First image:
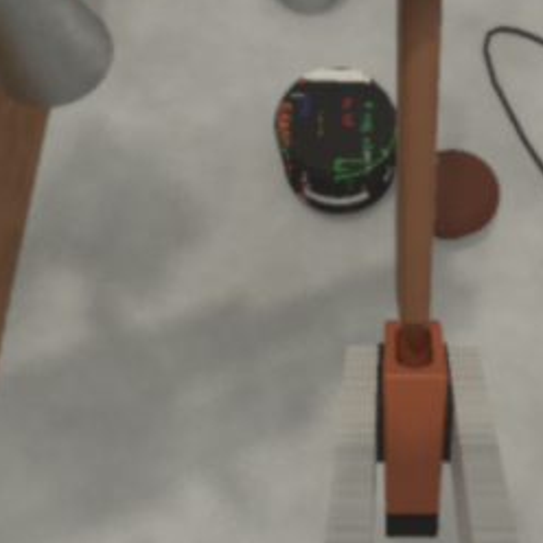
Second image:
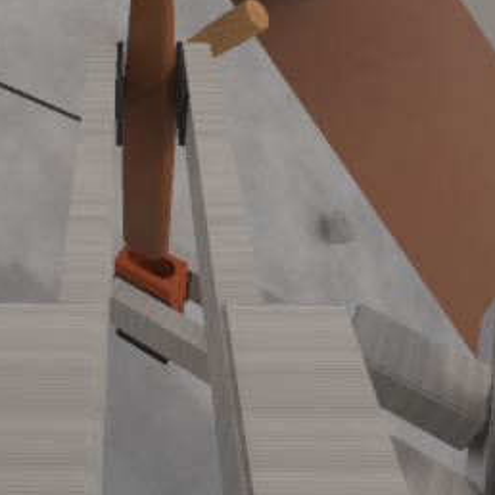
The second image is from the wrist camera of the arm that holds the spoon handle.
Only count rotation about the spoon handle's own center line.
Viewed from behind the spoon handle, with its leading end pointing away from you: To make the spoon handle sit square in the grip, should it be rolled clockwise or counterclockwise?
counterclockwise

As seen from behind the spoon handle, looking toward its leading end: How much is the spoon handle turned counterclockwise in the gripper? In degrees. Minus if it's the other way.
-28

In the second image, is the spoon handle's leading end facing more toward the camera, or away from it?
away
